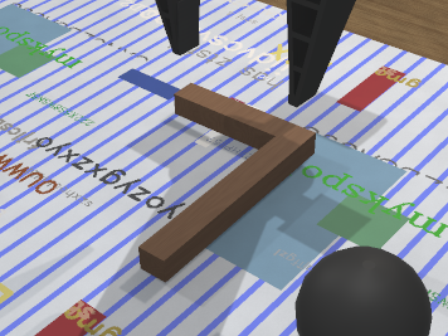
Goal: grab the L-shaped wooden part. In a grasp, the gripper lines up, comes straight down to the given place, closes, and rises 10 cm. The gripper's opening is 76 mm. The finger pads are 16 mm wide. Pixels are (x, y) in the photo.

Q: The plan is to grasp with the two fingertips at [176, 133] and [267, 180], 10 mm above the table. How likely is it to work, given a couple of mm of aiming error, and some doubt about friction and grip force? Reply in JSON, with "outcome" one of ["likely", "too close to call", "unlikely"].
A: {"outcome": "too close to call"}
